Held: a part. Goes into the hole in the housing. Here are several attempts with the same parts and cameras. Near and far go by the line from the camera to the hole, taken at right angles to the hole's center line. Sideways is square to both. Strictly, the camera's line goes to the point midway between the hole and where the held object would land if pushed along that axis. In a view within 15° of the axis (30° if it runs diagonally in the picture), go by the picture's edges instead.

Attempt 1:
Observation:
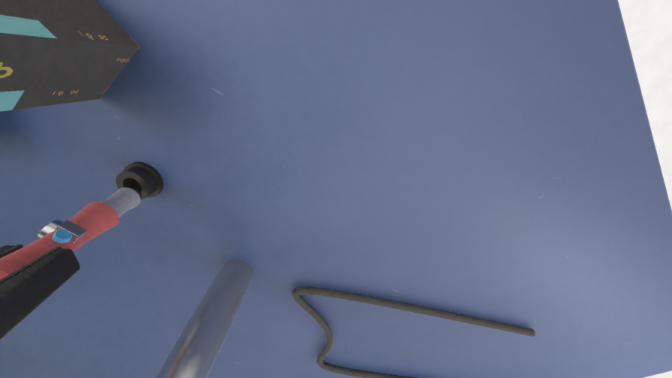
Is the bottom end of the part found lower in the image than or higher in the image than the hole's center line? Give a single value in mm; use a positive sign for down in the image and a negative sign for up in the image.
+3.5
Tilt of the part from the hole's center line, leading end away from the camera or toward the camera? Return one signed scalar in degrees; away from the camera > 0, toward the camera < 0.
+6
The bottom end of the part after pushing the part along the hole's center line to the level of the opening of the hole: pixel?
(140, 189)
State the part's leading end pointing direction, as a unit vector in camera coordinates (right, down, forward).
[-0.05, -0.42, 0.91]

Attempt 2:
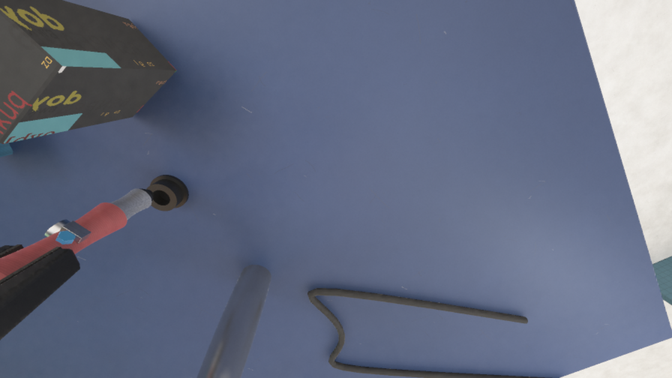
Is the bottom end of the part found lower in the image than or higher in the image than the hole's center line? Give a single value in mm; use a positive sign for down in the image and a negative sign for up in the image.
-5.3
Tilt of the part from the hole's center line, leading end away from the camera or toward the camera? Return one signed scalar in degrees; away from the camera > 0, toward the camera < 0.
-3
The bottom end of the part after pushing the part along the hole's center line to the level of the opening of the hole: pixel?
(157, 187)
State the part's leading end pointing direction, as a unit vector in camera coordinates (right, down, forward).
[0.06, -0.41, 0.91]

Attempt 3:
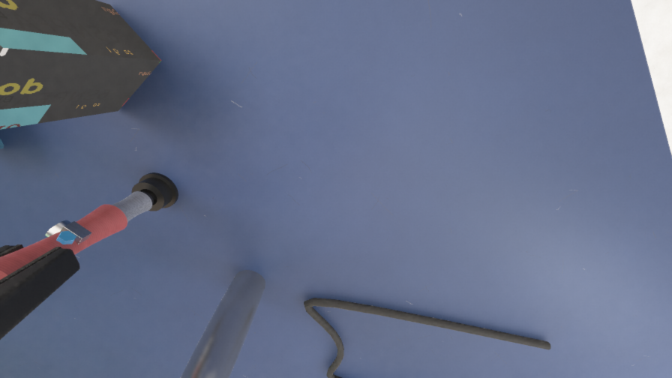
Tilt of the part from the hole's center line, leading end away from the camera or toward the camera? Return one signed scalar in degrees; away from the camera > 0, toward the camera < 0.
+1
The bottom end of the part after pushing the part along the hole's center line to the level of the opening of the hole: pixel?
(150, 196)
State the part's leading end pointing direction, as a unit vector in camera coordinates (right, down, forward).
[0.05, -0.37, 0.93]

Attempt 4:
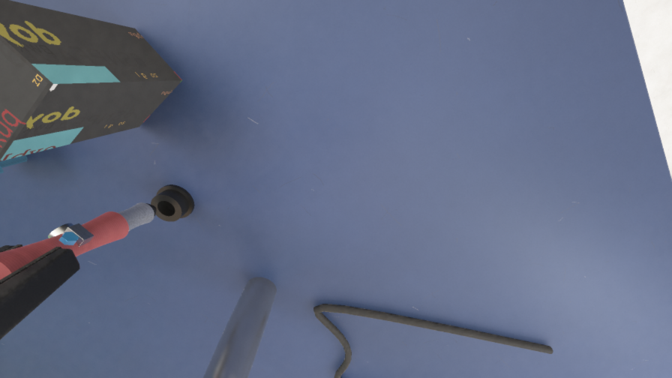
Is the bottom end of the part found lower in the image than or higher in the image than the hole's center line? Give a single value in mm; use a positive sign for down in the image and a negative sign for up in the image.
-3.9
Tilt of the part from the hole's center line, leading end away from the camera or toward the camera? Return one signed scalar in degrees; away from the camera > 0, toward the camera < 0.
+6
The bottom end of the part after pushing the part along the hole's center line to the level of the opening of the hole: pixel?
(157, 206)
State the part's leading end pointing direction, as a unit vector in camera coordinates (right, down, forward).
[0.05, -0.23, 0.97]

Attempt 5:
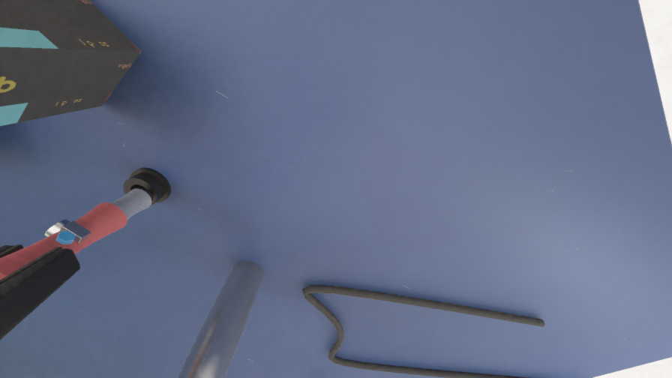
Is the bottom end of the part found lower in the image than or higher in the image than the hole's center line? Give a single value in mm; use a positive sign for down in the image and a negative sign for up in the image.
+2.8
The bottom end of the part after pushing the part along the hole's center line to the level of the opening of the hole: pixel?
(150, 192)
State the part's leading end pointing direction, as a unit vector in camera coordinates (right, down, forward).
[0.06, -0.41, 0.91]

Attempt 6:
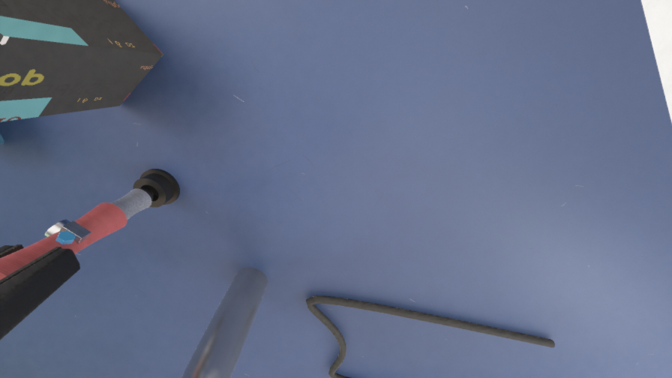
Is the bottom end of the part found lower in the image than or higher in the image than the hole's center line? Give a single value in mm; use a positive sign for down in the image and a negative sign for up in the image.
0.0
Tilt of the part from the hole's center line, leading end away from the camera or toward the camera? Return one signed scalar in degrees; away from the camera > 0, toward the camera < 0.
0
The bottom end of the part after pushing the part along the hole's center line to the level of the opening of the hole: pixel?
(149, 193)
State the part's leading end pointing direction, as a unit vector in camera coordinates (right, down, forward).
[0.06, -0.41, 0.91]

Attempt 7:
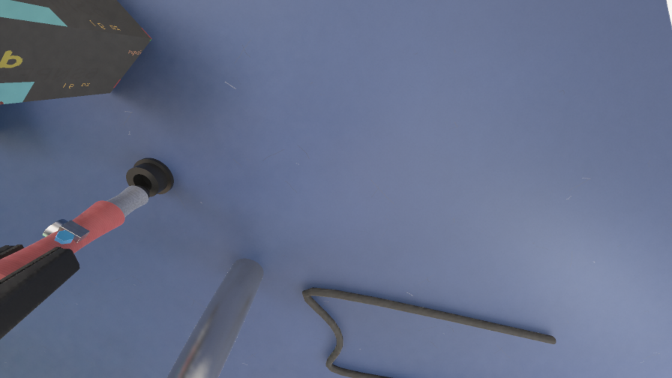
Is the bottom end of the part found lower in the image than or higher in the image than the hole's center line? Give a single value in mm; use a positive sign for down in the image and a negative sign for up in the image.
+3.8
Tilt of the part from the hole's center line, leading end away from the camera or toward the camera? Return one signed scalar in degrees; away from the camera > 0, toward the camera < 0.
+2
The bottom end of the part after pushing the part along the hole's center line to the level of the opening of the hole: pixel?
(147, 189)
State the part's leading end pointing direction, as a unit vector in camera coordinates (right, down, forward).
[0.03, -0.45, 0.89]
